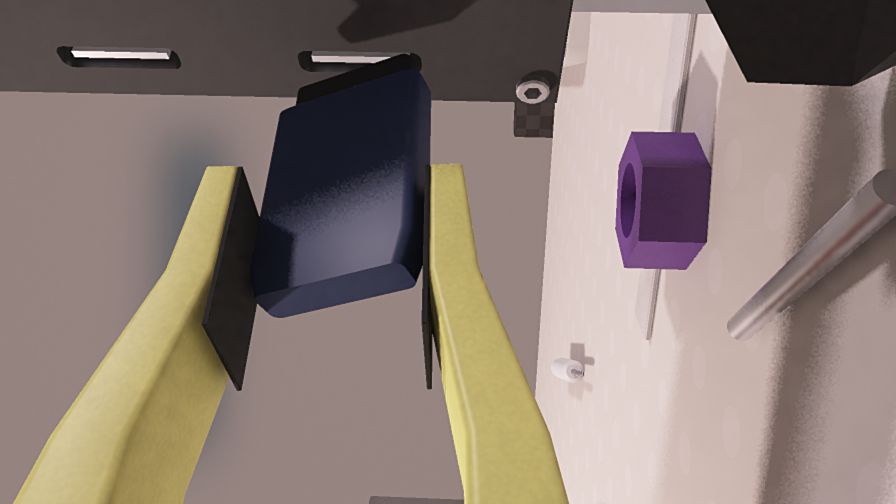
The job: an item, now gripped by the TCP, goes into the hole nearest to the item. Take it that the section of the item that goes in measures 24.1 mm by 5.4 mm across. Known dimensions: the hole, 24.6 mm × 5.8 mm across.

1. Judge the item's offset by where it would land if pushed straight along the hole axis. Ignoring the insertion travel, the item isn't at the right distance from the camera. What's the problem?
It's too close to the camera.
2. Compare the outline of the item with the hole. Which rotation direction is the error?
Counterclockwise
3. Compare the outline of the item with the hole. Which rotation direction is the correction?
Clockwise
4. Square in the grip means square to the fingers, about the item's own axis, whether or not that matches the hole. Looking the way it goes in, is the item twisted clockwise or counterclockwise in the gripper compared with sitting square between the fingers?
It's twisted counterclockwise in the gripper.
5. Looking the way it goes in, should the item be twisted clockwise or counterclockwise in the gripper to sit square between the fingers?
It should be twisted clockwise in the gripper.
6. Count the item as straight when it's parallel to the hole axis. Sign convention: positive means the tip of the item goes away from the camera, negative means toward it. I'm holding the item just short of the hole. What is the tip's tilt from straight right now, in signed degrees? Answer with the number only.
7
